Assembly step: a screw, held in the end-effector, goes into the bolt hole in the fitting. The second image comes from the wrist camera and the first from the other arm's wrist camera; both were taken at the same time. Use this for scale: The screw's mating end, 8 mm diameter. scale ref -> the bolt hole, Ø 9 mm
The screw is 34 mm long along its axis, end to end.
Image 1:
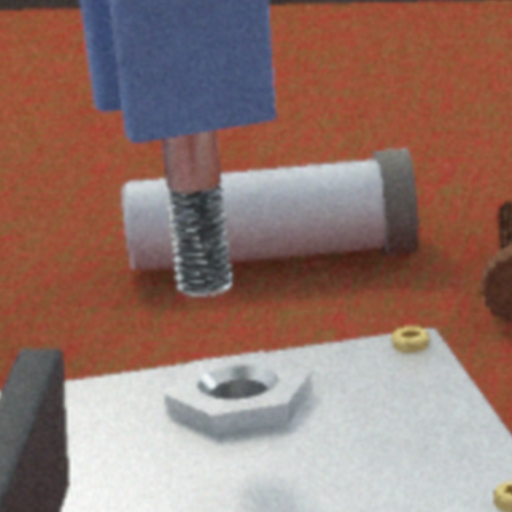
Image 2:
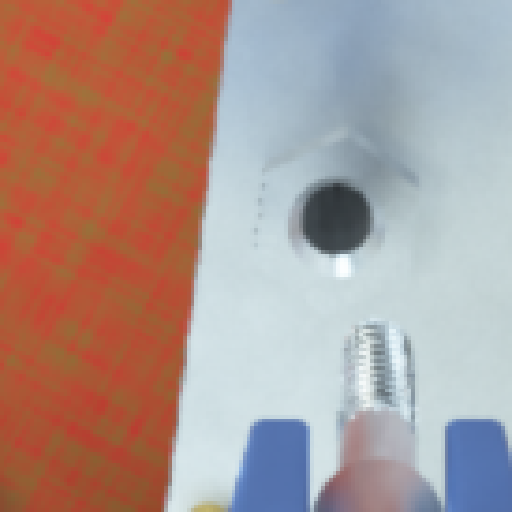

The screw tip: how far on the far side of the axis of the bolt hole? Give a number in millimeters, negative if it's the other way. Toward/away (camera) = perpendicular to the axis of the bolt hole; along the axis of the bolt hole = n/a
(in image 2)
5
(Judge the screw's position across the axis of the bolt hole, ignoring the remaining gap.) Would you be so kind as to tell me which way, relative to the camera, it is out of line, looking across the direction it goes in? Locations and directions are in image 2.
Away from the camera
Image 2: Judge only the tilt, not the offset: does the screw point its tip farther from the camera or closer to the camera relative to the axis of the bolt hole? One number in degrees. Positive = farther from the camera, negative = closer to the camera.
0
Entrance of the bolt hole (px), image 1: (237, 382)
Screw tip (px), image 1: (205, 287)
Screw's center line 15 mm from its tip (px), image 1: (194, 186)
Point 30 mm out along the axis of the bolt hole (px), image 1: (220, 191)
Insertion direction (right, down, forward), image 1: [0.06, 0.90, 0.43]
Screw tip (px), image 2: (377, 351)
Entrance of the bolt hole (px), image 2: (336, 226)
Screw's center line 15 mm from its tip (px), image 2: (377, 442)
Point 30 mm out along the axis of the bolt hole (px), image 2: (337, 378)
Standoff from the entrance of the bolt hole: 18 mm
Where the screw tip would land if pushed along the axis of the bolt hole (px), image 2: (372, 263)
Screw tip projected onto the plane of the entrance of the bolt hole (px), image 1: (216, 399)
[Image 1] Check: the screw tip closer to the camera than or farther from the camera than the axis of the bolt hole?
Closer
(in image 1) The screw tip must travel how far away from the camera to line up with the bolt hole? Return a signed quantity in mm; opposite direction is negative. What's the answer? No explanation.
6
